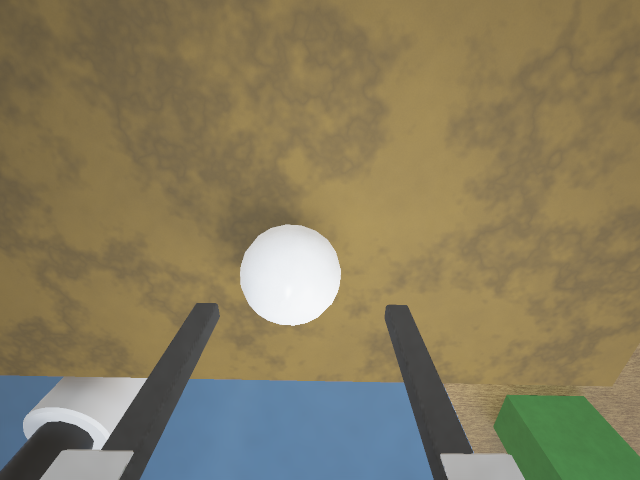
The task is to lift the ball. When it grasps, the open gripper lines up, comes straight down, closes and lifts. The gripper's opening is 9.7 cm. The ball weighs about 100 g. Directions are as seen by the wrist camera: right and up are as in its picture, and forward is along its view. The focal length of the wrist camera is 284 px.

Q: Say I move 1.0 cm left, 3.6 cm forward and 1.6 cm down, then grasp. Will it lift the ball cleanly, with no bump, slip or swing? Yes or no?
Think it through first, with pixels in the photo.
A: Open fingertips: (223, 320) and (359, 321)
Their height above the table: 4.6 cm
Way in: clear.
The fingers overlap it by 1.1 cm from their tips.
They meet a corner or a slope.
That's too steep for friction to hold.
Answer: No
